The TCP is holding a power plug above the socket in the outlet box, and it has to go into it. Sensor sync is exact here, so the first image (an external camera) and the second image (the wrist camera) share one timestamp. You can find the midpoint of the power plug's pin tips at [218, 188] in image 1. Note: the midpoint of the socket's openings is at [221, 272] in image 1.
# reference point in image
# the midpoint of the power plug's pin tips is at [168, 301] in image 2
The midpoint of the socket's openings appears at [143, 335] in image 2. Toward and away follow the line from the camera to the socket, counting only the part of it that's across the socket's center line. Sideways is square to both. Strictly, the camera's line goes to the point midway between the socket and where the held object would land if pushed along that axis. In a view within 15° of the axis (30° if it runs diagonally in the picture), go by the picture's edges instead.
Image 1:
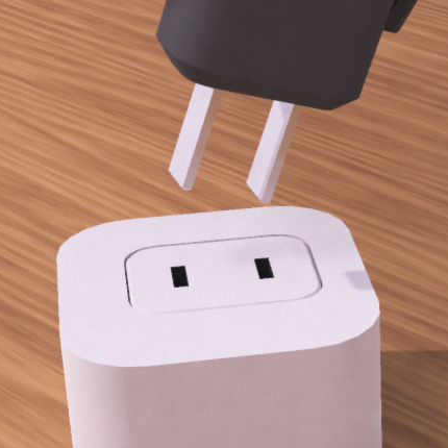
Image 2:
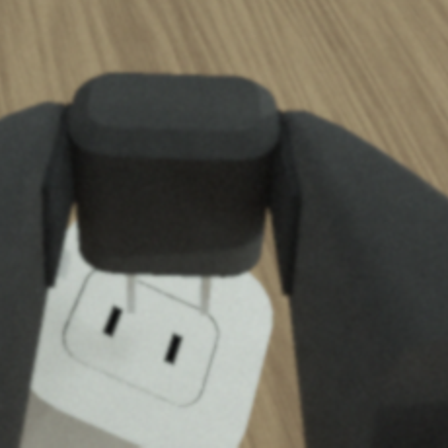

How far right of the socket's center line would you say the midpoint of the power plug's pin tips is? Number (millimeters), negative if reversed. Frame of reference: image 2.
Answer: -0.3
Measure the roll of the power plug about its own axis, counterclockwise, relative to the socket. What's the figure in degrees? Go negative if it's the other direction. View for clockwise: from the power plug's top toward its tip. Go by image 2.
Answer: 14
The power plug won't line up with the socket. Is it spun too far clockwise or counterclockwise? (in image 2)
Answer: It's spun 14° too far counterclockwise.
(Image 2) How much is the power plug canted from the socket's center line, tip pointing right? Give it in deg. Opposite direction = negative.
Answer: 19
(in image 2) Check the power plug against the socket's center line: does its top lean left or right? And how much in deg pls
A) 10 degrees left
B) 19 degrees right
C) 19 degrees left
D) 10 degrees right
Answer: C
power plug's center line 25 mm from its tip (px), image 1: [271, 29]
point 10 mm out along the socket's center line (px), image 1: [218, 211]
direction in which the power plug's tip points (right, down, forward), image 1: [-0.33, 0.88, 0.34]
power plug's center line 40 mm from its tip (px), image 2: [173, 148]
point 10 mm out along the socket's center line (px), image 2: [162, 311]
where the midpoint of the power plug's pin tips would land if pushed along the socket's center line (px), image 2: [141, 334]
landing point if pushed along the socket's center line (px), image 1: [224, 271]
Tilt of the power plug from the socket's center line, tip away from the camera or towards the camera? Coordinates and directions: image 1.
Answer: towards
